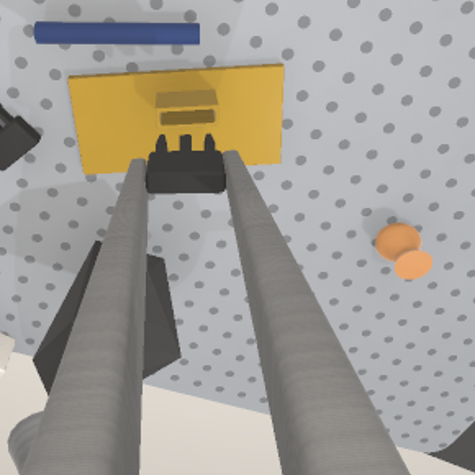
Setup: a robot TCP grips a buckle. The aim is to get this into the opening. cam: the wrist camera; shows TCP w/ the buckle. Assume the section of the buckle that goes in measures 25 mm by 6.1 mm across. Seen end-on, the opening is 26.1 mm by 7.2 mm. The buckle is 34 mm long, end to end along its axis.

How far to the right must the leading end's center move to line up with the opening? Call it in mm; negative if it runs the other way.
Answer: 1.5
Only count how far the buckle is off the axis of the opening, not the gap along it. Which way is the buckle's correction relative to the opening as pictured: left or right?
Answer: Right
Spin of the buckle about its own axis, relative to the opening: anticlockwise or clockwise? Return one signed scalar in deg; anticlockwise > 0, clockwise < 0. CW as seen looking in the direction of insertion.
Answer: -1.6
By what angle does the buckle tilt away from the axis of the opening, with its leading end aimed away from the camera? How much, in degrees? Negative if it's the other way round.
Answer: 2.2
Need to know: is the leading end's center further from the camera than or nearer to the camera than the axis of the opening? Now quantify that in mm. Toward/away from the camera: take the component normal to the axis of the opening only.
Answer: Further, 1.5 mm
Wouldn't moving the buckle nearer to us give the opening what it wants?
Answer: Yes
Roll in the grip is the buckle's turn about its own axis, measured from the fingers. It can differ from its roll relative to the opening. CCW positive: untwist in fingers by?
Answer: +3.1°
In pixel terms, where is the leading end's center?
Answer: [185, 140]
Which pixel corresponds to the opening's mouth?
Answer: [187, 117]
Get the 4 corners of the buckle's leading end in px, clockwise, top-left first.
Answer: [159, 134], [211, 133], [211, 146], [159, 147]
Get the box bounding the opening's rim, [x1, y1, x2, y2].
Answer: [159, 109, 215, 125]
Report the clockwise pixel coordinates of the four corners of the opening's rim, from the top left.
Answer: [159, 112], [214, 109], [215, 122], [160, 125]
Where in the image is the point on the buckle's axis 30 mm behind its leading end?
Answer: [185, 178]
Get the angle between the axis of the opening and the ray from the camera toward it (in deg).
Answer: 26.3°
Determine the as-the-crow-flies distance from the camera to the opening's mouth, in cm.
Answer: 20.3 cm
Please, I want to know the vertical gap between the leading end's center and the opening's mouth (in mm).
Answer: 19.3 mm
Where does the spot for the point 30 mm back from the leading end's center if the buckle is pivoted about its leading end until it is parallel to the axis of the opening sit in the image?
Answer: [187, 180]
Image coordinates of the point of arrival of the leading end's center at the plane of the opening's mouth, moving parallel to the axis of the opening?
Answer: [184, 120]
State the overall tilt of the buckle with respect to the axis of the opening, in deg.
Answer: 2.6°
